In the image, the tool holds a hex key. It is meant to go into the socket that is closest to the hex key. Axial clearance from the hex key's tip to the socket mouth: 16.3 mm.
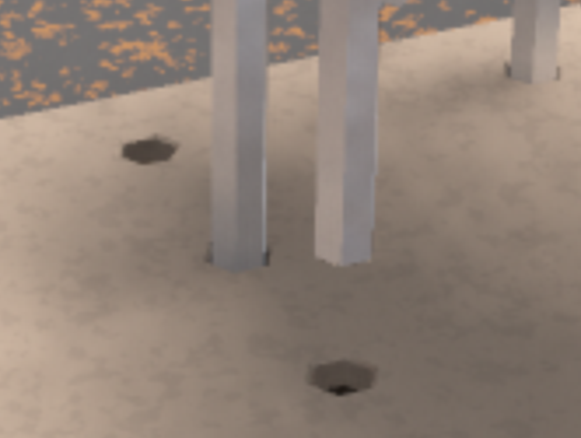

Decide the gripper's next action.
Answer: It's lined up and straight, so slide it straight in.
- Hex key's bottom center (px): [344, 253]
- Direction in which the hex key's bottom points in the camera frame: [0.03, 0.86, 0.51]
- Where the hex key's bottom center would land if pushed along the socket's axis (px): [340, 374]
